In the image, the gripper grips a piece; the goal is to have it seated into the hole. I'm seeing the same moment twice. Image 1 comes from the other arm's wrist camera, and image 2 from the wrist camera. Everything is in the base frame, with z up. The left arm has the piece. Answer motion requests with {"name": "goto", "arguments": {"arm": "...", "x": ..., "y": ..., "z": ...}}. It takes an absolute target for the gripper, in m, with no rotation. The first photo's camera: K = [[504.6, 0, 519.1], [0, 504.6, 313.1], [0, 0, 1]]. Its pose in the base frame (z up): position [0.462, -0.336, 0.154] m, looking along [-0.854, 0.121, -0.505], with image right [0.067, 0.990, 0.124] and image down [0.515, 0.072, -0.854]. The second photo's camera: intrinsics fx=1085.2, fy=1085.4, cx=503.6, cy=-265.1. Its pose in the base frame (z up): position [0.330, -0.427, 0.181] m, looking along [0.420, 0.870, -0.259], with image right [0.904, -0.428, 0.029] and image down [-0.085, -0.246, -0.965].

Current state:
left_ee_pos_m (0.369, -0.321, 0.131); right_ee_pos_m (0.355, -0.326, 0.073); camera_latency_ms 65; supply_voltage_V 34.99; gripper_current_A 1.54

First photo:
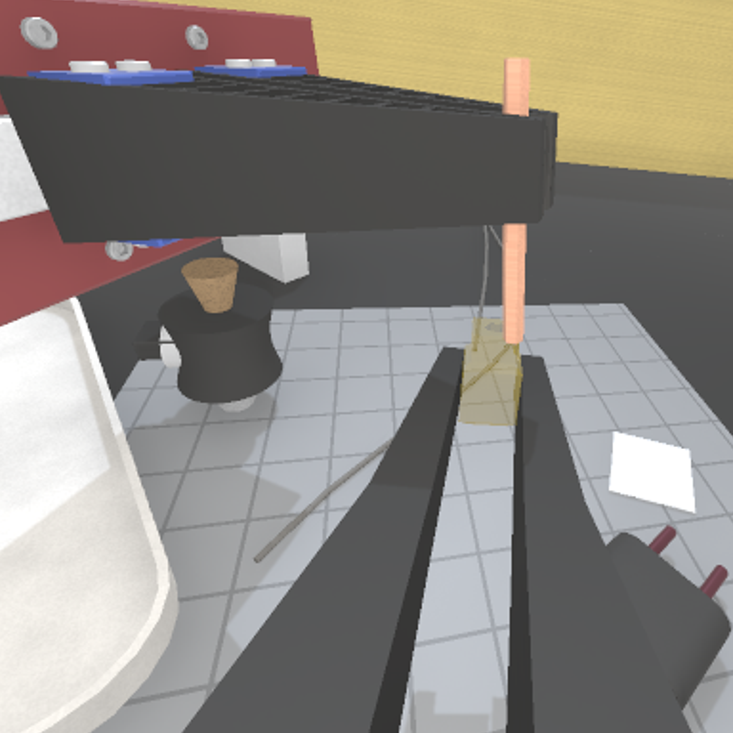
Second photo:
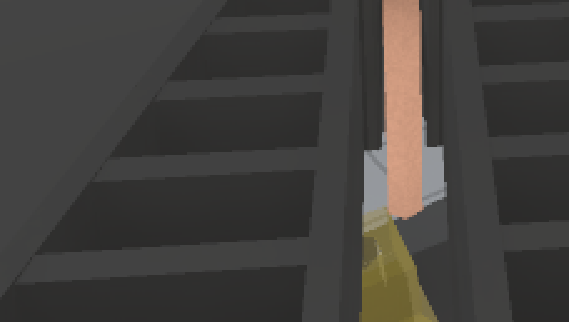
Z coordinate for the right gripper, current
0.073

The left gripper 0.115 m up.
{"name": "goto", "arguments": {"arm": "left", "x": 0.369, "y": -0.321, "z": 0.246}}

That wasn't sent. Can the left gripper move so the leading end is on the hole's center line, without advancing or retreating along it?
{"name": "goto", "arguments": {"arm": "left", "x": 0.362, "y": -0.324, "z": 0.130}}
